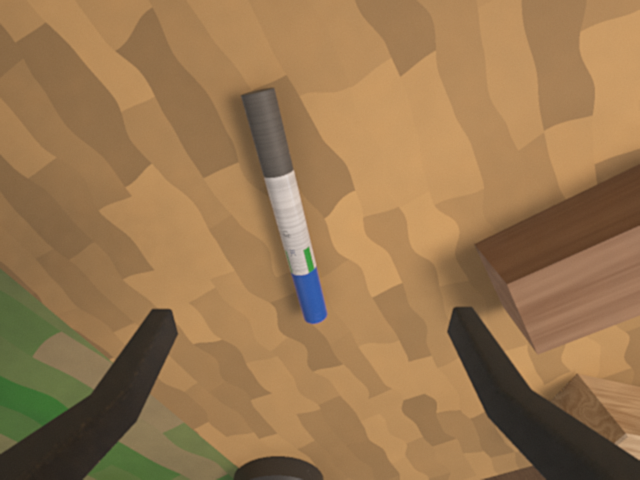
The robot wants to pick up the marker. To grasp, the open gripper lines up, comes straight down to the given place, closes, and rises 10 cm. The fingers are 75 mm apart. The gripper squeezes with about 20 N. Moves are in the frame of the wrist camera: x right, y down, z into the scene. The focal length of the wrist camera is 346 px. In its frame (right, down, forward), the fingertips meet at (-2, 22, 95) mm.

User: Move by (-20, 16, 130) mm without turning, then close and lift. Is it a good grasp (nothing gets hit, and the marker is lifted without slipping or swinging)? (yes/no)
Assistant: yes
